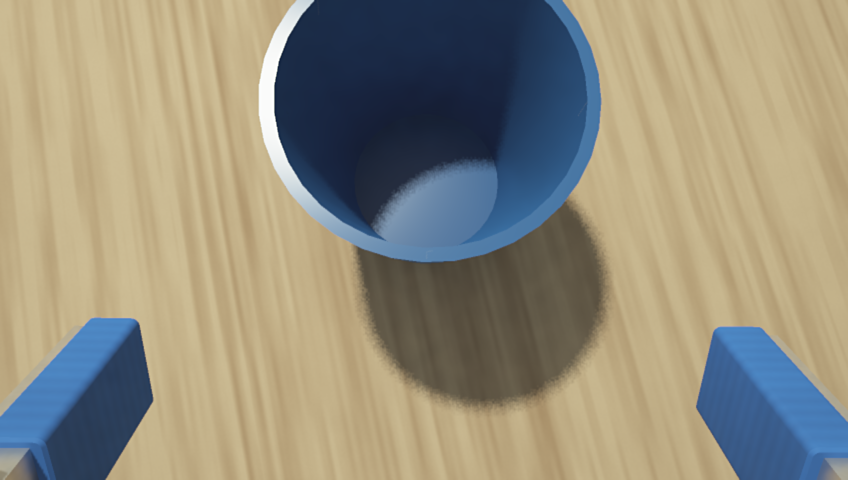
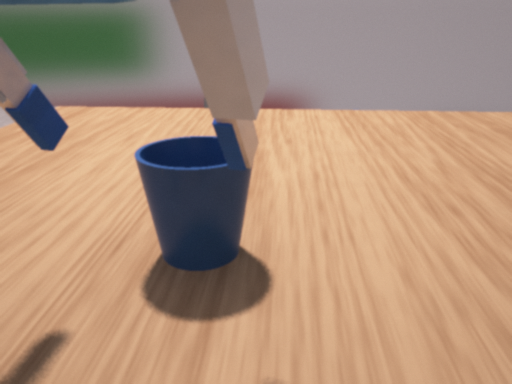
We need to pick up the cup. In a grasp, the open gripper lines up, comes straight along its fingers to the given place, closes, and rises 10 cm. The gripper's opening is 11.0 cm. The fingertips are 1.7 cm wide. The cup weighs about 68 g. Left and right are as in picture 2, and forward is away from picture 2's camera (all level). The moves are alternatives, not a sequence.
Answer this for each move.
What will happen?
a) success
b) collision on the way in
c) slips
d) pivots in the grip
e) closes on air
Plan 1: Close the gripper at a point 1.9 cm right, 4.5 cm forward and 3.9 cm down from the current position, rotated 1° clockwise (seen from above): a
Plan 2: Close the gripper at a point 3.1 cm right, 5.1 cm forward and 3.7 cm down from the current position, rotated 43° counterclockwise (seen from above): a
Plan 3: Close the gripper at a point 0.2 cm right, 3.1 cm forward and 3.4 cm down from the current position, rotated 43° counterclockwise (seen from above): b
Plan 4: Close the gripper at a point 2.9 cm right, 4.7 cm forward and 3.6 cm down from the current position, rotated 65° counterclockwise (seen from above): a
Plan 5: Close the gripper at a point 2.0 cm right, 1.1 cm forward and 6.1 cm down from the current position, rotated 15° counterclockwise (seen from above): e
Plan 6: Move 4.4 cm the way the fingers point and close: c
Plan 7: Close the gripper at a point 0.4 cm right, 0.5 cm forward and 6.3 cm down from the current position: e
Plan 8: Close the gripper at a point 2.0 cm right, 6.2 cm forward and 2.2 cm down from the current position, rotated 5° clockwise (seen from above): a
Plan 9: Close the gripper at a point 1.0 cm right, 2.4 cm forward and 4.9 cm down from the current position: c
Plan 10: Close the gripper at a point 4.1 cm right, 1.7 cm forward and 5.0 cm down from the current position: b
